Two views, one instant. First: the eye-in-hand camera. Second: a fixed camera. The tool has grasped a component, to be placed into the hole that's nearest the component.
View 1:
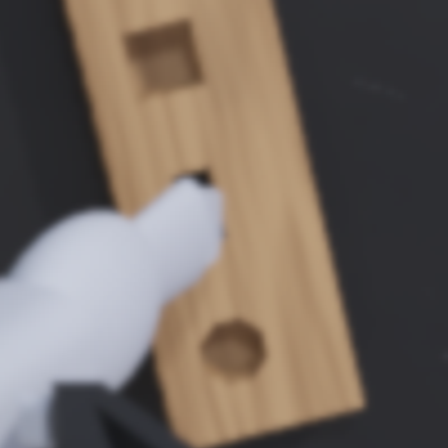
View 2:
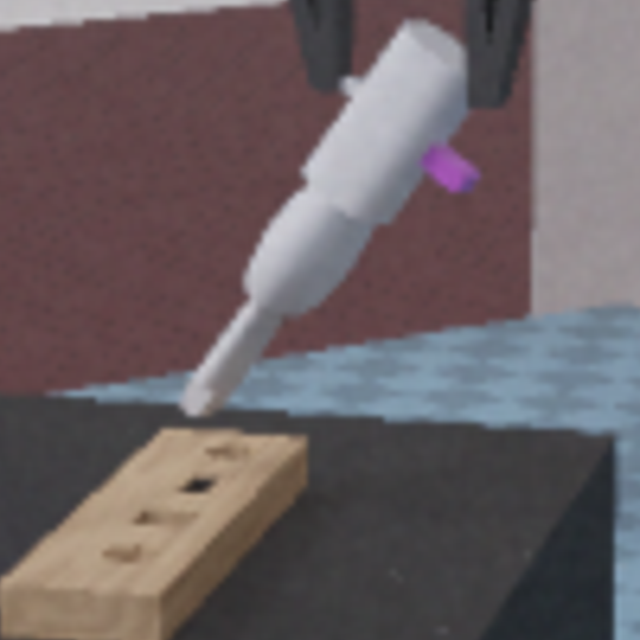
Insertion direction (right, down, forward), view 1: [-0.01, -0.19, 0.98]
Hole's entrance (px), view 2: (200, 484)
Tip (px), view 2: (196, 410)
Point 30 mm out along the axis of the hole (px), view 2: (198, 301)
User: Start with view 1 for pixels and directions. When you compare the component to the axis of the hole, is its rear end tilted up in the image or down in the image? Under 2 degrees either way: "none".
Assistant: Down
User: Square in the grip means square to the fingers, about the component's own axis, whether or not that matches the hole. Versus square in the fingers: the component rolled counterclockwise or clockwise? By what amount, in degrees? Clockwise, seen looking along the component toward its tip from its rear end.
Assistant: Counterclockwise, 2.8 degrees
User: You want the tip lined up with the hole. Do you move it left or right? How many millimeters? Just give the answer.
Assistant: Right, 0.5 mm
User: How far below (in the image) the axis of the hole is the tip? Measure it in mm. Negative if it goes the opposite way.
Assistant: -1.8
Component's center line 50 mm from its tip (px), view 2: (369, 163)
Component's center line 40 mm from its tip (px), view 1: (49, 337)
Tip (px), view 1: (210, 214)
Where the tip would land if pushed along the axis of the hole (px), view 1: (196, 193)
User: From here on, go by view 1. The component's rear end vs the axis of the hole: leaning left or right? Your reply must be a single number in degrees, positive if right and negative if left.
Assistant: -32.5
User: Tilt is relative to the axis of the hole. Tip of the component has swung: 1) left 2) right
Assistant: 2
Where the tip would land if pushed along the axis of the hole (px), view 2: (196, 487)
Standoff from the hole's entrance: 12.7 mm
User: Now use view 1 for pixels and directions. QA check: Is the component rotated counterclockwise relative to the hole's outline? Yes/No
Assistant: No
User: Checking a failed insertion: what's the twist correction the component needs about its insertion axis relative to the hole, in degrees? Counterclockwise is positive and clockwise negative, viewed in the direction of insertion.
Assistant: 13.3°
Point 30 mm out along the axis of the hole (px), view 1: (236, 261)
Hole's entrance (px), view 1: (199, 207)
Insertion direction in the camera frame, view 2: [-0.03, 0.96, 0.29]
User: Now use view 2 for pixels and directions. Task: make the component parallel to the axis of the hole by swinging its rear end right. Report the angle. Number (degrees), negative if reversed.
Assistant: -32.8
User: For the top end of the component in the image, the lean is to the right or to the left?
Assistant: right
